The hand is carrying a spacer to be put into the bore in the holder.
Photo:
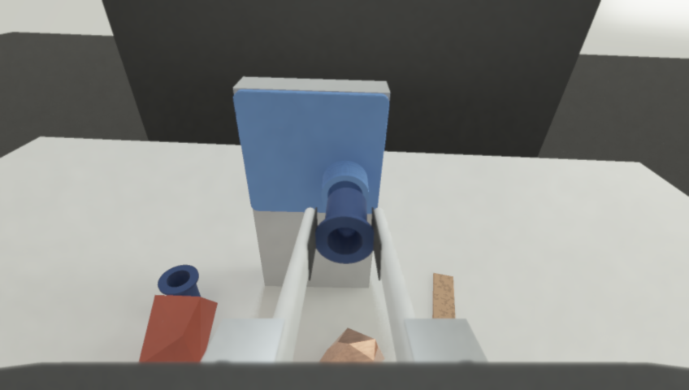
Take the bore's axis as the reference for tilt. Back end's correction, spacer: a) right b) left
a
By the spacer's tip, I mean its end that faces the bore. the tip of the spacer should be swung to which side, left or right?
left
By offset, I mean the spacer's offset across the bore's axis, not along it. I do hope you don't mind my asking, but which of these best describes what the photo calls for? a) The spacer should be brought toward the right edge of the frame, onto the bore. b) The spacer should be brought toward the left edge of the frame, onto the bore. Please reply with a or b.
b
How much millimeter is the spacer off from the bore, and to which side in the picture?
0.9 mm to the right
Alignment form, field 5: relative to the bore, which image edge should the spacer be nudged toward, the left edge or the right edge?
Left edge
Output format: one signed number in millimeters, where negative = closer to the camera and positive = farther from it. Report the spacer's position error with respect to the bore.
-10.6
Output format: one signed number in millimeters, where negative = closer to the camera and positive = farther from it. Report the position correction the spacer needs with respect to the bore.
10.6
